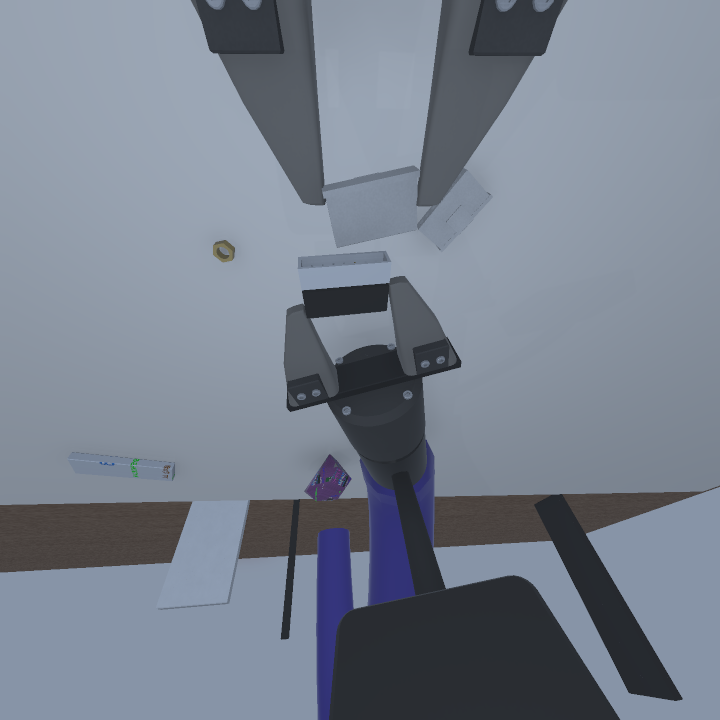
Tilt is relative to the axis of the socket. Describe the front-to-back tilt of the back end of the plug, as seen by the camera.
Leaning toward the camera
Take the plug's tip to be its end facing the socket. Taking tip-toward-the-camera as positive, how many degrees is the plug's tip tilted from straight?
-2 degrees
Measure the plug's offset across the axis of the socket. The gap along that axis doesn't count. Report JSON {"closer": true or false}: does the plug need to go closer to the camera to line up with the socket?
{"closer": true}
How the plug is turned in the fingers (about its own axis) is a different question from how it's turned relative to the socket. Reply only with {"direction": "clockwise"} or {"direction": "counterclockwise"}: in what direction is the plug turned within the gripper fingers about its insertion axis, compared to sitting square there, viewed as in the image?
{"direction": "counterclockwise"}
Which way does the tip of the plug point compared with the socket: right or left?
Right
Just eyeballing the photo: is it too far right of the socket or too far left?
It's too far right.
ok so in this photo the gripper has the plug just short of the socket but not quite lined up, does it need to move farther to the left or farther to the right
farther to the left
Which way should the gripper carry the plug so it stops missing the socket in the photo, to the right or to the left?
It should carry it to the left.
